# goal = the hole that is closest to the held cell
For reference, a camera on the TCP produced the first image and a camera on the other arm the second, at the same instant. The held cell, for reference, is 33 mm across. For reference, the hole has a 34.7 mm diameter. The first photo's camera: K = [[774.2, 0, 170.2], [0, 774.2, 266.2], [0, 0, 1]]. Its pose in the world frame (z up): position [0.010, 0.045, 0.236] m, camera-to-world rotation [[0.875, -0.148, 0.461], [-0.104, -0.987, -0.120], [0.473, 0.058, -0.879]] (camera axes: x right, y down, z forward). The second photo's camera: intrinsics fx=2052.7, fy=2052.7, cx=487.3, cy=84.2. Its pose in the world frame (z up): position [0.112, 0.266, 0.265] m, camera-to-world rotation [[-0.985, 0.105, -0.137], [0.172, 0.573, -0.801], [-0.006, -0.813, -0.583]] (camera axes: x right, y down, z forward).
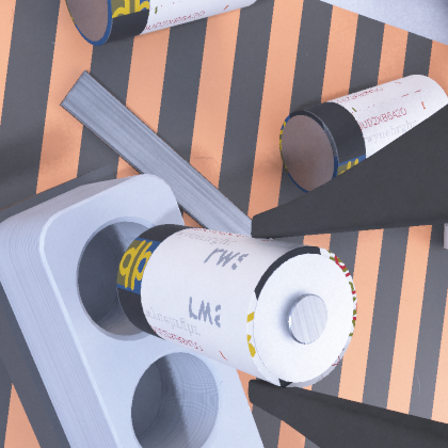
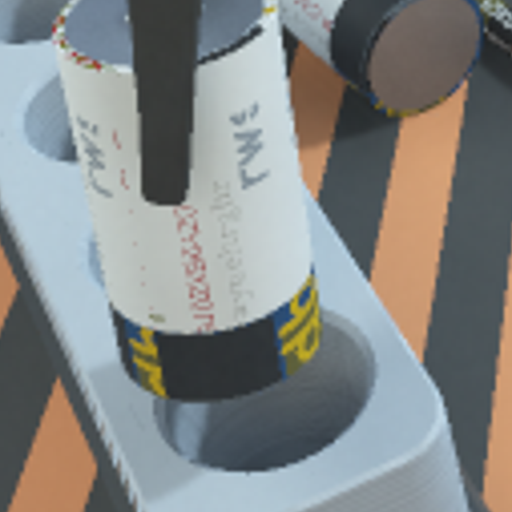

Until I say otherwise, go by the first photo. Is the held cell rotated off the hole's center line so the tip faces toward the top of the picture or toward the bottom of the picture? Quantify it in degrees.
8° up
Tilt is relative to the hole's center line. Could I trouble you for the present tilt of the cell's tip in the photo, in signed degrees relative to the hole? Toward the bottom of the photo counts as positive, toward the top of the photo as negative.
-8°
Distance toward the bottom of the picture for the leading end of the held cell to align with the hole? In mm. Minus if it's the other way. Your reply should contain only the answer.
-0.2
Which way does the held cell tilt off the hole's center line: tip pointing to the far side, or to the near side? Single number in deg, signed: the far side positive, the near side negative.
4
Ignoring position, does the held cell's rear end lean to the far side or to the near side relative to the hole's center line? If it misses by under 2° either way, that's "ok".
near side
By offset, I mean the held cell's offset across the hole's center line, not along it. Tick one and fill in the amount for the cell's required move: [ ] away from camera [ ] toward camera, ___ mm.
Toward camera, 4.6 mm
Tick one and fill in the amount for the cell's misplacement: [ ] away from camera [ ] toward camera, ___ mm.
Away from camera, 4.6 mm
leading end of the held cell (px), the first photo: (165, 279)
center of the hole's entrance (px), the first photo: (130, 278)
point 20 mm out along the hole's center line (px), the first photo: (169, 279)
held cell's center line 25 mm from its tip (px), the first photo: (214, 293)
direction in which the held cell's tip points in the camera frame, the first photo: [-0.53, -0.13, 0.84]
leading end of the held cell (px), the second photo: (221, 338)
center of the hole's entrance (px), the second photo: (264, 385)
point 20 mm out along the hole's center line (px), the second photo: (238, 300)
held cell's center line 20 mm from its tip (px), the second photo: (204, 239)
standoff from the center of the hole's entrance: 11.7 mm
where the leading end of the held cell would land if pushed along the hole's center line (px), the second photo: (237, 386)
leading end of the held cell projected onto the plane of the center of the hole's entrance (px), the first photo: (143, 279)
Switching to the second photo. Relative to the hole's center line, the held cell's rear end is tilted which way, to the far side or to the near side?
far side
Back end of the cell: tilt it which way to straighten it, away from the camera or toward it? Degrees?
Toward the camera, 6°
